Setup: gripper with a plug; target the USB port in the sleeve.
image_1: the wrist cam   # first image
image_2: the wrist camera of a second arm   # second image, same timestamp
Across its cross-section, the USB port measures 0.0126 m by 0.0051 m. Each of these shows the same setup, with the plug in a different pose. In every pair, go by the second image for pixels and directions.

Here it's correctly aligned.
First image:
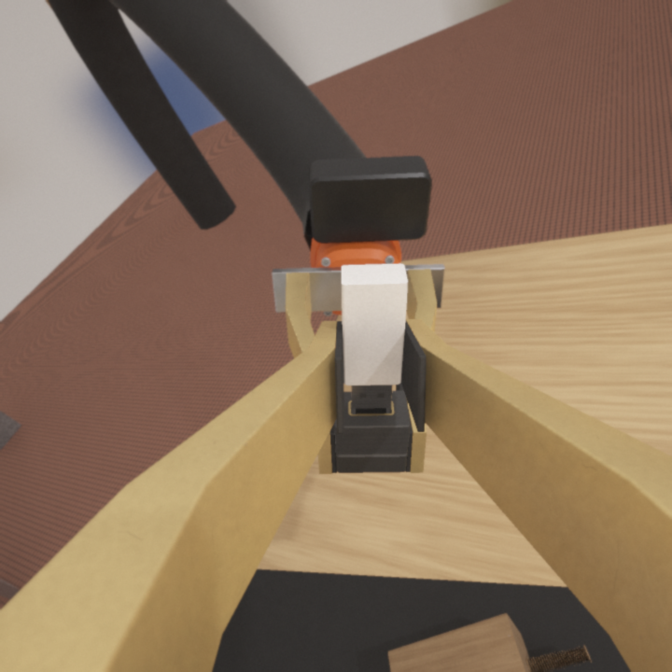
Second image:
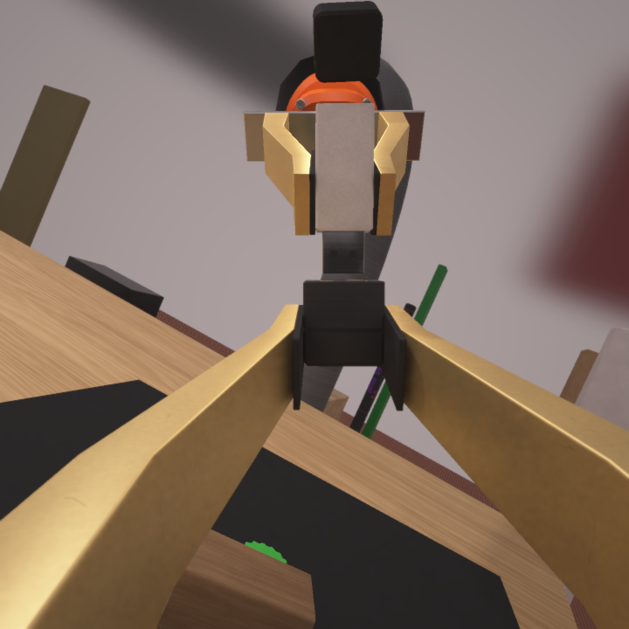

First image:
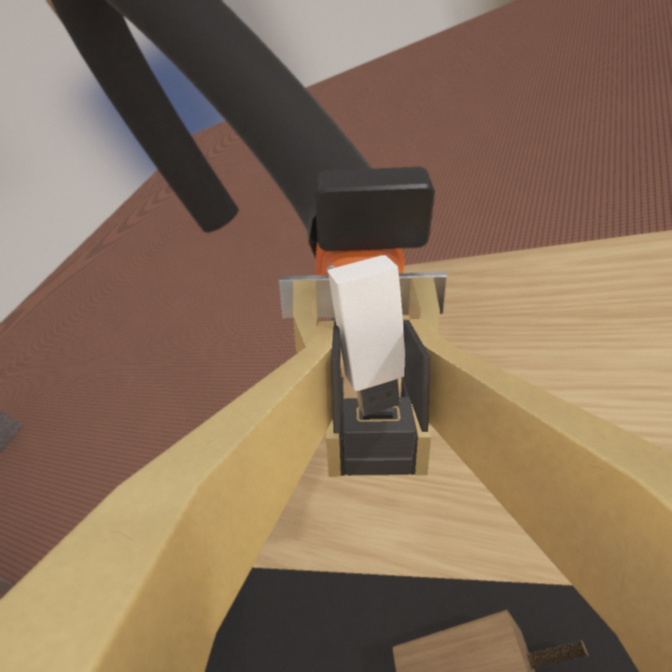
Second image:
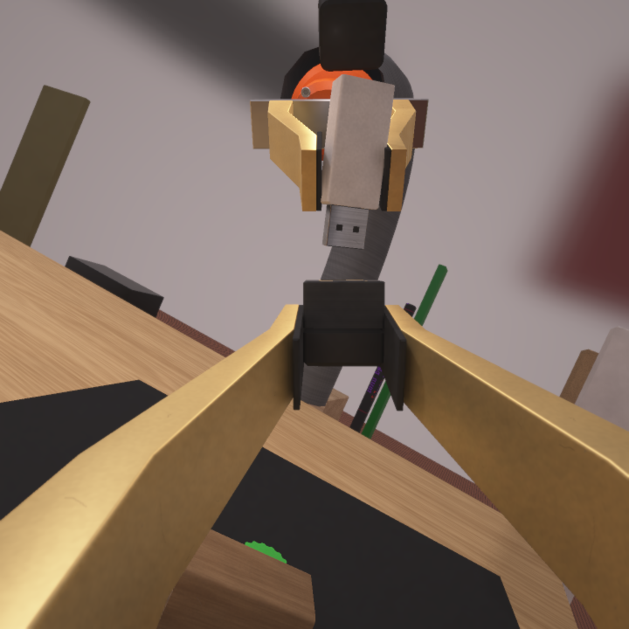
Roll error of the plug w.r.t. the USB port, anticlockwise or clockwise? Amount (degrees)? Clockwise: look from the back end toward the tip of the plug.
anticlockwise, 17.5°
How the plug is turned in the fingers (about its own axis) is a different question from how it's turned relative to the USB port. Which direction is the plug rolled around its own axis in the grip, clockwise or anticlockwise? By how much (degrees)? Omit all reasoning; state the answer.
anticlockwise, 17.2°
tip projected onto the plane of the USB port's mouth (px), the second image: x=342, y=280
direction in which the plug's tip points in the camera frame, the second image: [-0.11, 0.97, 0.19]
